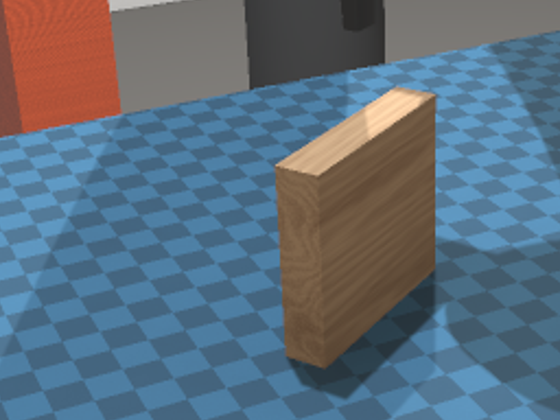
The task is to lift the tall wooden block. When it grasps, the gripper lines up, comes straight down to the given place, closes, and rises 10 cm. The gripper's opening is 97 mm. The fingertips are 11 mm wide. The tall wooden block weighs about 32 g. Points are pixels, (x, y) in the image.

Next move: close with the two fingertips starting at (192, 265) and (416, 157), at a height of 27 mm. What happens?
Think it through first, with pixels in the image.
Way in: clear.
Between the pads: nothing. They close 4 mm to the side of it.
Answer: The fingers miss it, and close on air.
